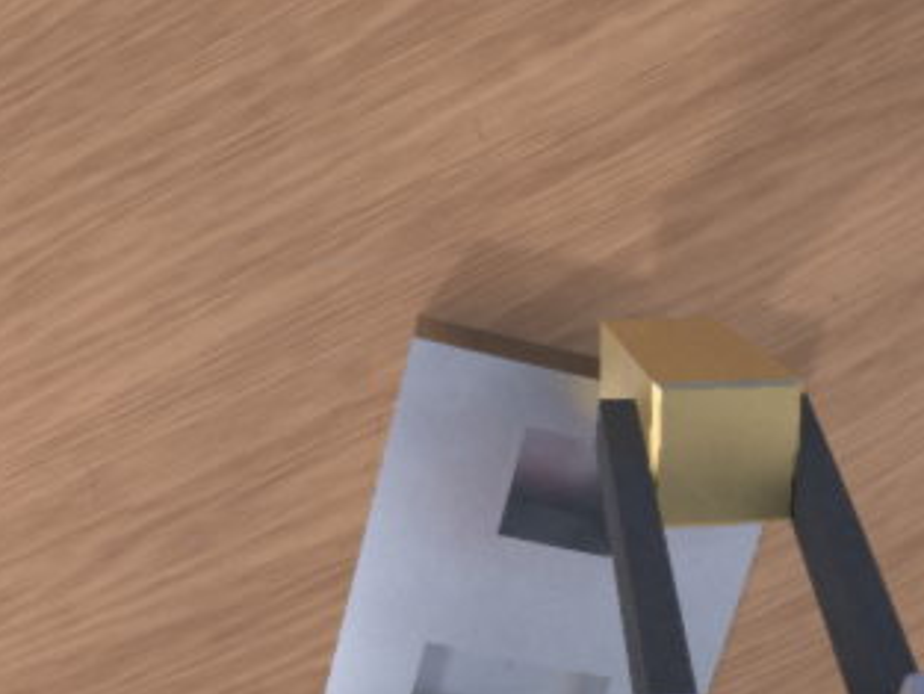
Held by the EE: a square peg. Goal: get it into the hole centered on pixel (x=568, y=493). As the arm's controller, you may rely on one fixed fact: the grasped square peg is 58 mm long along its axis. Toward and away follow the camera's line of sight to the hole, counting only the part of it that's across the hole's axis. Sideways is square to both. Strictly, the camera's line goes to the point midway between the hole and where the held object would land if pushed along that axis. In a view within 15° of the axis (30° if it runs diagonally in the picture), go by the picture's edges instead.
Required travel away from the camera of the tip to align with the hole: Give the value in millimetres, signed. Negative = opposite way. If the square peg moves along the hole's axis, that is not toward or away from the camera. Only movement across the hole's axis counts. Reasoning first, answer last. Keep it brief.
Tip at (655, 374), hole at (568, 493)
Gap along the axis ≈ 1.3 mm
Pushed straight in, it lands at (654, 372)
Its miss has a component of 65.8 px closer to the camera
Scale that way ≈ 4.87 px/mm
Offset = 65.8 / 4.87 = 13.5 mm
=> 13.5
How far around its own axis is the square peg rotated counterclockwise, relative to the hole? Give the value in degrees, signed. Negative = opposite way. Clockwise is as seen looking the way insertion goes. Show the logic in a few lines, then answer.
Across its tip, its midline runs from (604, 375) to (705, 372)
Matched to the hole, that would run from (606, 363) to (704, 384)
So it's rolled about 14° counterclockwise
=> 14
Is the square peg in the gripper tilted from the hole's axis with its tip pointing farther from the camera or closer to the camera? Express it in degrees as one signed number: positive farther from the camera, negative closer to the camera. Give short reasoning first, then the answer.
Tip at (655, 374)
50 mm back along its center line: (714, 442)
If it were straight, that would be at (714, 442)
The difference has a component of 0.0 px farther from the camera
At about 6.23 px/mm, that's 0.0 / 6.23 = 0.0 mm
Its tail end leans asin(0.0 / 50) = 0° that way
=> 0
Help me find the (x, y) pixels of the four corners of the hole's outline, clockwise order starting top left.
(526, 425), (640, 450), (609, 557), (497, 534)
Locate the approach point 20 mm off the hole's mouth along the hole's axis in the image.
(579, 527)
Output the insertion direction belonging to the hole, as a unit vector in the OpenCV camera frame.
[0.00, -0.01, 1.00]
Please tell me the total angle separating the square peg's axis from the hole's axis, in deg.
0°
